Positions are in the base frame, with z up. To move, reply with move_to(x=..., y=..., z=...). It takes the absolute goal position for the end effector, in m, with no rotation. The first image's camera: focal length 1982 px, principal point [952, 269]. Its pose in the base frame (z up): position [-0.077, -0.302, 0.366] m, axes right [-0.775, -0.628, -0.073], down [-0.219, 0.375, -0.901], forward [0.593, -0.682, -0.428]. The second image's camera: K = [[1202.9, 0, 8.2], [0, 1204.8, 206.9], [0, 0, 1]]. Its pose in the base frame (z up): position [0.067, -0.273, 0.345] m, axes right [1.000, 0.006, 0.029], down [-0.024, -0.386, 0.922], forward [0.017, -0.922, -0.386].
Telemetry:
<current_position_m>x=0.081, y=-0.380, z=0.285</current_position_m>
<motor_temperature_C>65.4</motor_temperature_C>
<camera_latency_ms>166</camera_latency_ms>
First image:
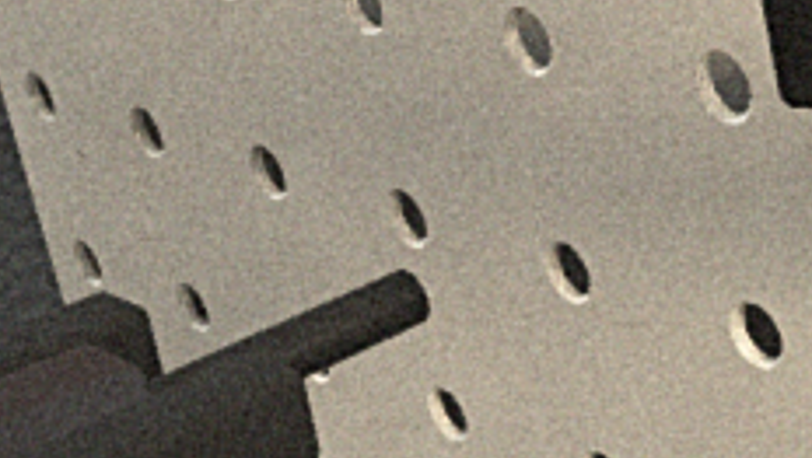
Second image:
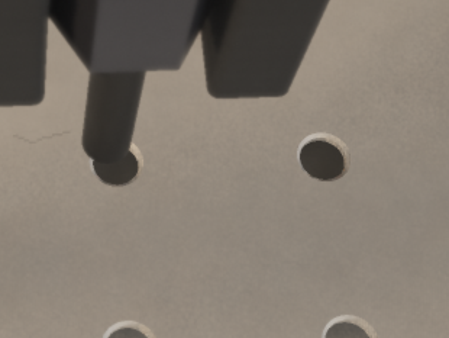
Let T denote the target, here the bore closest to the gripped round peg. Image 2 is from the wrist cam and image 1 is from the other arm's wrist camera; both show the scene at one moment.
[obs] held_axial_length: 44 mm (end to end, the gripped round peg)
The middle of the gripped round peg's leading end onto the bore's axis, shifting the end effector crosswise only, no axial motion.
move_to(x=0.085, y=-0.380, z=0.278)
